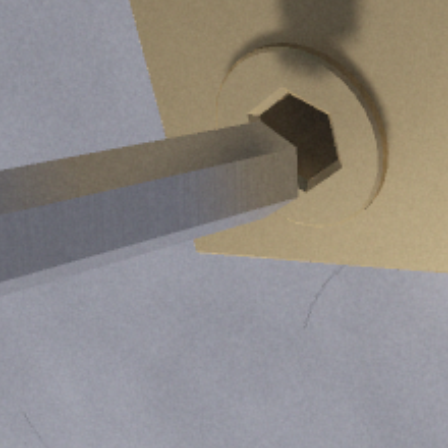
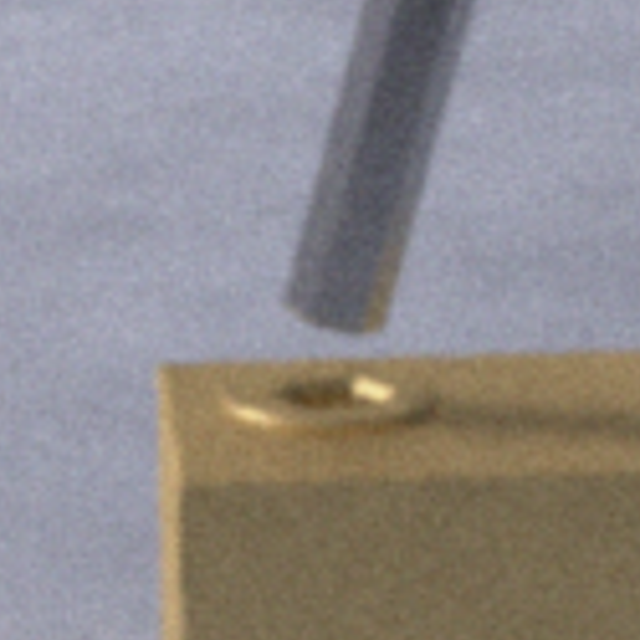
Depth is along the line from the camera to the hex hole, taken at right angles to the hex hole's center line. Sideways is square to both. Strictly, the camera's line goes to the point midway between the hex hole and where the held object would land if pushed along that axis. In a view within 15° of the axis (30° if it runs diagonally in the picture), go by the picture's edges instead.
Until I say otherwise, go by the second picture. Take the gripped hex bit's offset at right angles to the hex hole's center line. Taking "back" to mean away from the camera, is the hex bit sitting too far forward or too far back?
too far forward
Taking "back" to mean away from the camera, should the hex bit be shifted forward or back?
back
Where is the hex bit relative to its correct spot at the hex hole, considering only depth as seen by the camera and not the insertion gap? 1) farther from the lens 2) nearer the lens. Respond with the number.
2
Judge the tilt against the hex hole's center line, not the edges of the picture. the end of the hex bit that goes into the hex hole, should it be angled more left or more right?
right
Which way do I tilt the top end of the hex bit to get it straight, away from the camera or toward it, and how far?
Toward the camera, 3 degrees
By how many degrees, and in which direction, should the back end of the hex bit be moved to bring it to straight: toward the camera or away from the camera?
3°, toward the camera
